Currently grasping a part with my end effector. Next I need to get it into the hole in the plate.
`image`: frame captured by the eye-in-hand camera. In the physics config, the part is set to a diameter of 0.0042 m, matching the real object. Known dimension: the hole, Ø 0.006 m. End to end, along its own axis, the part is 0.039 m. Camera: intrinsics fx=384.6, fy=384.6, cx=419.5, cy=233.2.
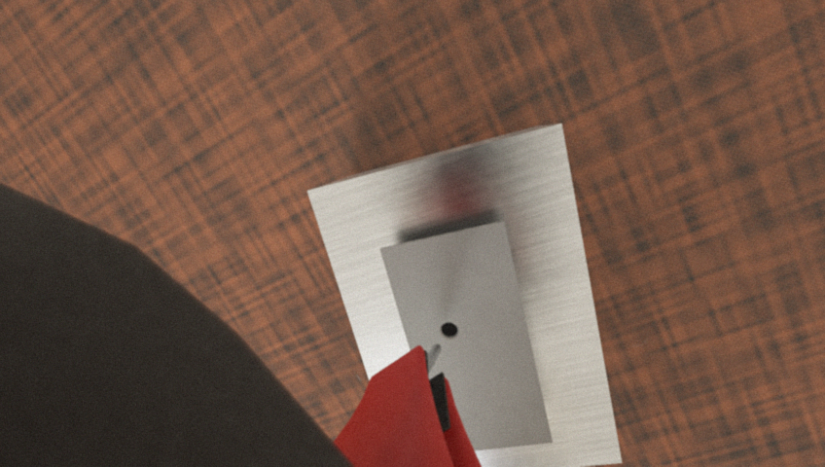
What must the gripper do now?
Tilt the part's back end 10 degrees right and 6 degrees away from the camera, pivoting on its tip. Move the part 3.0 mm right and 3.3 mm toward the camera. Then guide it straight in.
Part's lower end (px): (437, 347)
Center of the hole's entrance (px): (449, 330)
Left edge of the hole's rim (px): (440, 329)
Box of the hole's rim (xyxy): [440, 323, 457, 338]
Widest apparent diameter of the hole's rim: 17 px
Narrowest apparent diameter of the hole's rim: 15 px
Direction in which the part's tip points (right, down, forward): [0.30, -0.12, 0.95]
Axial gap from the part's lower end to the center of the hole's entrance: 6.7 mm
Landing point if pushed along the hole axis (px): (439, 337)
